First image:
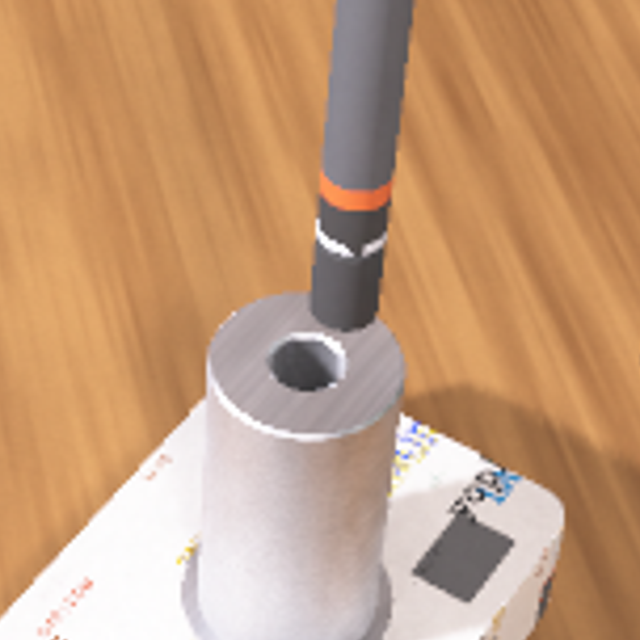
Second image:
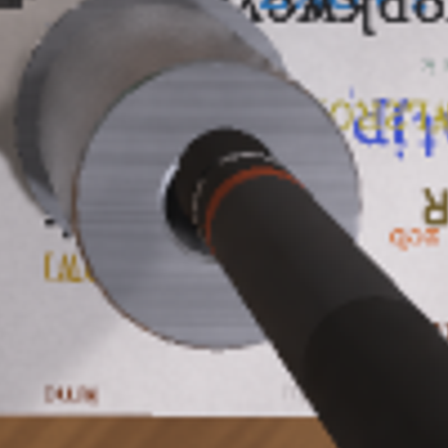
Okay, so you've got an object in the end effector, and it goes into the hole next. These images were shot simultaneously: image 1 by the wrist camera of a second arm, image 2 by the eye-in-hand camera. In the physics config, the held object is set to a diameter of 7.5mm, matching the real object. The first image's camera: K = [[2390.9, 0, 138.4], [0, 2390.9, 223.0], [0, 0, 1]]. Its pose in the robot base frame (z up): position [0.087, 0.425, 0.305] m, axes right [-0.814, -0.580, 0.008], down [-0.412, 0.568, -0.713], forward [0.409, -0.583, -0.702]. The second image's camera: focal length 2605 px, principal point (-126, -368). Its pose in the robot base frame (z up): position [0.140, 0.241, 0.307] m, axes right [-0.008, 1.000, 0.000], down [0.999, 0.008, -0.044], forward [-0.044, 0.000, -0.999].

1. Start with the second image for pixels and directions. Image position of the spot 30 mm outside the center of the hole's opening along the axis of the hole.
(278, 286)
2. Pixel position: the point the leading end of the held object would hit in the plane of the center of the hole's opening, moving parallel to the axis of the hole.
(207, 157)
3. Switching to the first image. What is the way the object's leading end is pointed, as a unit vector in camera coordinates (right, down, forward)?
[-0.01, 0.72, 0.70]
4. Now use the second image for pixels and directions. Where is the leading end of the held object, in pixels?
(224, 177)
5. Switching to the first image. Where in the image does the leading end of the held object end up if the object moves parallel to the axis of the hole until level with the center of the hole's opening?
(337, 371)
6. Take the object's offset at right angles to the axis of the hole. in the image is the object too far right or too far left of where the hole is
too far right
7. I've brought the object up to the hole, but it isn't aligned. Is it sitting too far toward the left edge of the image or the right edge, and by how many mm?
The right edge, 4 mm
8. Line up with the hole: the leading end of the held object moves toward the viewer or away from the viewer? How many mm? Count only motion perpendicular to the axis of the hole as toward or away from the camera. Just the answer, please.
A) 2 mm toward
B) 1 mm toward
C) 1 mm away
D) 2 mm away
C
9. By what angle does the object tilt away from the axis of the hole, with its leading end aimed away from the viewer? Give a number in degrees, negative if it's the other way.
0
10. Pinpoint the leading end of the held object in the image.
(343, 313)
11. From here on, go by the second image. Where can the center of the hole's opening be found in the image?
(217, 204)
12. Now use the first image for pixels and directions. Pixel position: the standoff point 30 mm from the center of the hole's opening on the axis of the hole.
(323, 165)
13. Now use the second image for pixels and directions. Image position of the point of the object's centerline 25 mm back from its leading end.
(275, 243)
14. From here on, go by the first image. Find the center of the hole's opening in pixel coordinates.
(306, 361)
